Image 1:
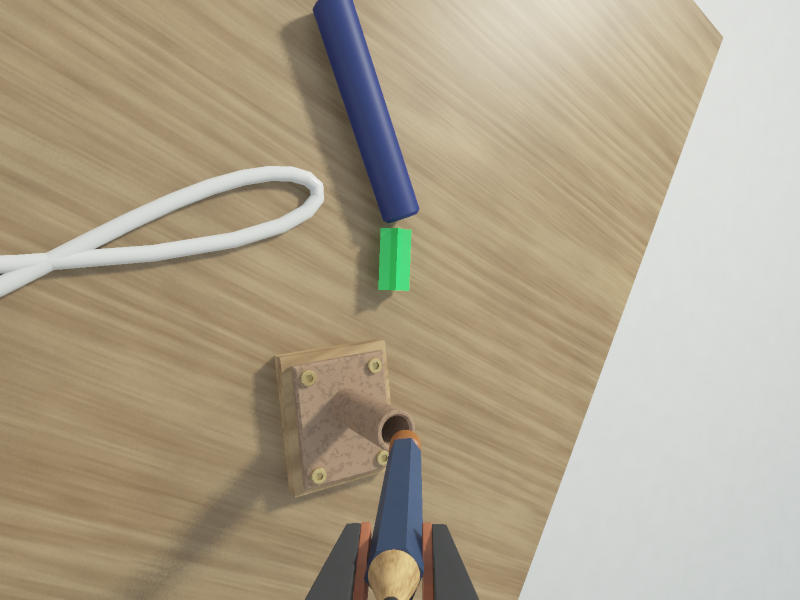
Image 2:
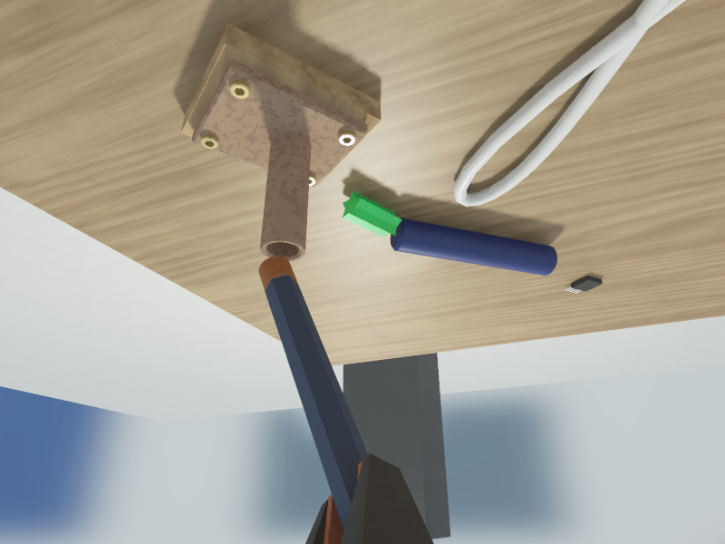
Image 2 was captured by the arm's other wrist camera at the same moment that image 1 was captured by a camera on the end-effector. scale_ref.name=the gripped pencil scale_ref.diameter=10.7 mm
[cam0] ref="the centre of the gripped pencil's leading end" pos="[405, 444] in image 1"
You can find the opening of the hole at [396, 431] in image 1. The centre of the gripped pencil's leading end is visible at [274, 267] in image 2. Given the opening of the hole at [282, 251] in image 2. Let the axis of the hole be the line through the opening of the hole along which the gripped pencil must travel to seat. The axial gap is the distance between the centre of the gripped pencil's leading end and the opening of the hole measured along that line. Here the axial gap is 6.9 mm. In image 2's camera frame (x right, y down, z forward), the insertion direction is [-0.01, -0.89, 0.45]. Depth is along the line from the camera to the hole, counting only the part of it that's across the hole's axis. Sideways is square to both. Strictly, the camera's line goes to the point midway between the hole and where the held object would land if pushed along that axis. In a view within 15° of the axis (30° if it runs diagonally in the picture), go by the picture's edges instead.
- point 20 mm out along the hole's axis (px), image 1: [424, 446]
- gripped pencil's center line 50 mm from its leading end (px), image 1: [401, 494]
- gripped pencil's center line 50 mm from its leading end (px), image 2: [317, 385]
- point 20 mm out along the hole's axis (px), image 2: [278, 305]
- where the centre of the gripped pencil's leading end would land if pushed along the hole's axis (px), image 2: [275, 248]
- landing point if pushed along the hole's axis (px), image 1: [396, 439]

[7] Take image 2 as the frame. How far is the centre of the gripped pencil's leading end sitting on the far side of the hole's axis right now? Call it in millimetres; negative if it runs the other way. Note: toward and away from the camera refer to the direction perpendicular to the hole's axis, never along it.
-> -1.5

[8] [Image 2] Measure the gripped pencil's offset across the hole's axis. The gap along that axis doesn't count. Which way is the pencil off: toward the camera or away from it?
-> Toward the camera, 1.5 mm.

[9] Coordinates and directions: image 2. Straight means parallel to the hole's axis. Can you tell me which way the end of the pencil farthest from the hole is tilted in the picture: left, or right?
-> Right

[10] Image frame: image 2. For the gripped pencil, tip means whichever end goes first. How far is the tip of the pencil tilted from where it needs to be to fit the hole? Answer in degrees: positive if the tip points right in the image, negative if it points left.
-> -16°

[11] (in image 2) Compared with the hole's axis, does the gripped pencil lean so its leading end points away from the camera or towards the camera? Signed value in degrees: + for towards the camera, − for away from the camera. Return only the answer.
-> -25

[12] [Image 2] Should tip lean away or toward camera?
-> toward

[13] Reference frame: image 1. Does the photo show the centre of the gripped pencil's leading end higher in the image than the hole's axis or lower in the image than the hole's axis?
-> lower

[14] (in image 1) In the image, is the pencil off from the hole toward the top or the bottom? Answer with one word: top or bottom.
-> bottom

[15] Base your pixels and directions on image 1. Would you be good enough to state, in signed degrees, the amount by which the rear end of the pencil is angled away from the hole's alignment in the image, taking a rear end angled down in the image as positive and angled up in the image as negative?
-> +13°
